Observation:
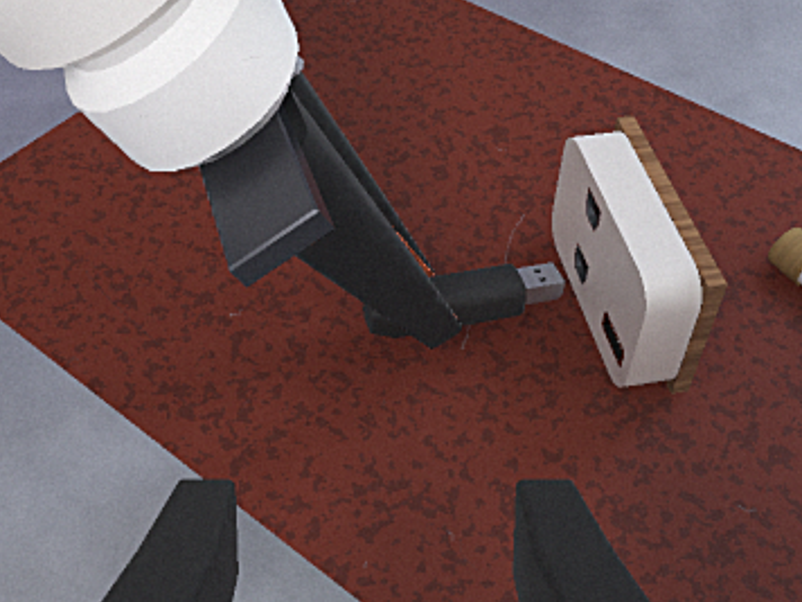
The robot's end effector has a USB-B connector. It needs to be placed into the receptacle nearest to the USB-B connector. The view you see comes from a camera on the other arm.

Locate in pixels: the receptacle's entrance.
[580, 265]
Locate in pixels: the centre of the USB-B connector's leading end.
[557, 282]
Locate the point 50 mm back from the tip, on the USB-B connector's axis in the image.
[381, 312]
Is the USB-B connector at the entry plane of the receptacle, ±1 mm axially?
no
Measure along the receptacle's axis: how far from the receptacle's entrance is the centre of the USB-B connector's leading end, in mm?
8.4 mm
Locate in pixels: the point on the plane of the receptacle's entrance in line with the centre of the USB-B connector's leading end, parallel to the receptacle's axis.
[586, 277]
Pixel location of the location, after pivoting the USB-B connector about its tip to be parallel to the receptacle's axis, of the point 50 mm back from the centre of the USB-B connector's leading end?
[375, 308]
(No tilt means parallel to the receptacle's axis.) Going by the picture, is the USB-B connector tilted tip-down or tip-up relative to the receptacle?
tip-up
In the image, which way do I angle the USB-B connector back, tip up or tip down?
Tip down
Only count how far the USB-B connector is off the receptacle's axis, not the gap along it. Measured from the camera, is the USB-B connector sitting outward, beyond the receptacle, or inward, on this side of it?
Inward
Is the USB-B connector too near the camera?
Yes
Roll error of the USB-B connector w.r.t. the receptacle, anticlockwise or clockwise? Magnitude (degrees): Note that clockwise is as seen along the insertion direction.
Hard to tell from this view: probably between 14° clockwise and 21° anticlockwise. I'd look again from closer, or from another side.
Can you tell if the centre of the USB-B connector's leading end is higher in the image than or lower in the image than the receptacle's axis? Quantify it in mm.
lower, 3.6 mm
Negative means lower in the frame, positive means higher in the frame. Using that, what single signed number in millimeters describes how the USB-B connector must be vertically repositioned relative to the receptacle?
+3.6 mm
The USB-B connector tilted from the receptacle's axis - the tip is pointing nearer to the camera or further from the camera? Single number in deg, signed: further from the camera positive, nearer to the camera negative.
7
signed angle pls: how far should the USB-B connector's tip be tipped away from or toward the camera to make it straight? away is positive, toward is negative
-7°
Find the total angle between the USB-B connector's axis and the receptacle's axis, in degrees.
7°
